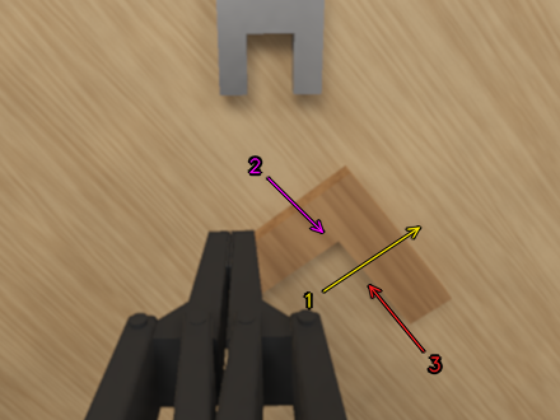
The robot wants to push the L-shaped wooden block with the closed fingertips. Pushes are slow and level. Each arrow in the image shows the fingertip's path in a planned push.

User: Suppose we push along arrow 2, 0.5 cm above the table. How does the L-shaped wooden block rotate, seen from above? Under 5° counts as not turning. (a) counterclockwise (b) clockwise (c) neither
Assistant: c
